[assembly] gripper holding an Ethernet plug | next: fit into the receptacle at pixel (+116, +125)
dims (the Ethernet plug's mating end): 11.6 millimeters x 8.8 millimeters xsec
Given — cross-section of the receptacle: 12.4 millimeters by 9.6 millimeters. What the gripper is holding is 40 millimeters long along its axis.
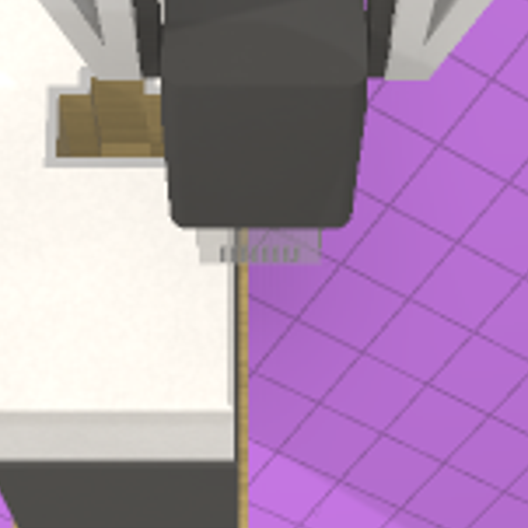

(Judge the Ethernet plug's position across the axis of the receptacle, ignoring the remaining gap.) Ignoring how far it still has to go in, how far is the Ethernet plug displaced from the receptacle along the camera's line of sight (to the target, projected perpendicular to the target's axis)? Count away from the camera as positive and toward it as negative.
-17.2 mm

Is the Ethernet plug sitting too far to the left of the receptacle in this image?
No

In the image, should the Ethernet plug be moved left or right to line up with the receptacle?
Left
